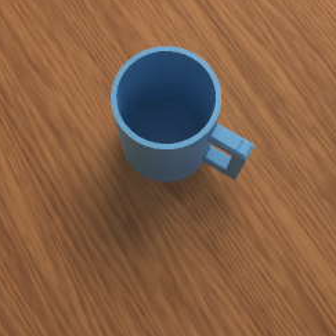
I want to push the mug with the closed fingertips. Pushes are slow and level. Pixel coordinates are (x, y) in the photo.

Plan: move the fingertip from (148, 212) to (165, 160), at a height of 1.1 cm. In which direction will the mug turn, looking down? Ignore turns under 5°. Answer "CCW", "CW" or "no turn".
no turn
